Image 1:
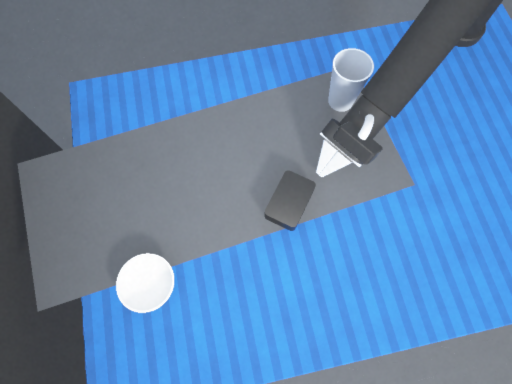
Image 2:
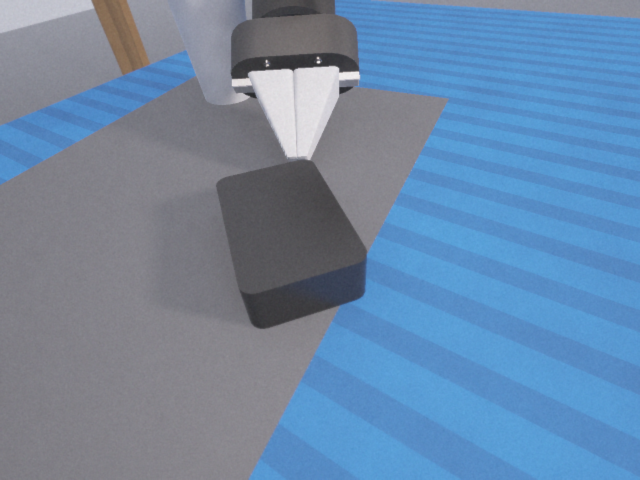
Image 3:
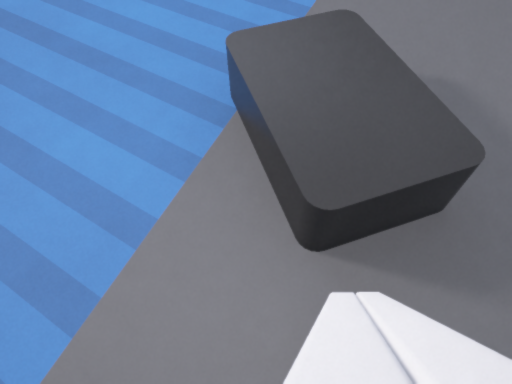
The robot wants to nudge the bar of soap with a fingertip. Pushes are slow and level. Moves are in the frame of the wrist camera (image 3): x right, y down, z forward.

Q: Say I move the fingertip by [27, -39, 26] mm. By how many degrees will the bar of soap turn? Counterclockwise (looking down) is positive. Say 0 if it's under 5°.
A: 16

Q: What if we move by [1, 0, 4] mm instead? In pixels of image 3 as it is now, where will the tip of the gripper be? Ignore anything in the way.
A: [353, 307]
